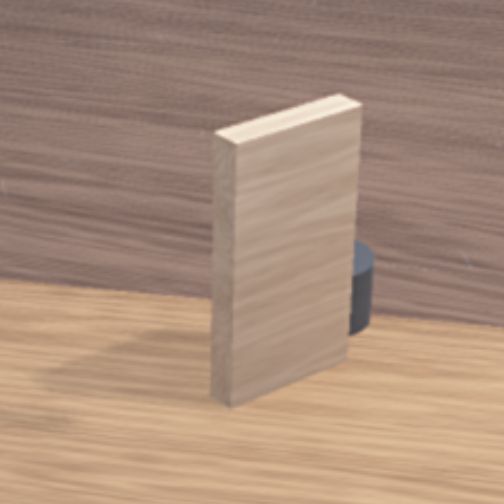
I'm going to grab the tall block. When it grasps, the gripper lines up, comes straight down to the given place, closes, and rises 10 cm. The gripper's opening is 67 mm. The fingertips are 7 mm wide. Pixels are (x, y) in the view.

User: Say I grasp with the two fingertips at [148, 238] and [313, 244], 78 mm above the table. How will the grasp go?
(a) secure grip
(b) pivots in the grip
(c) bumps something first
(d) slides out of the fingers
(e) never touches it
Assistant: d
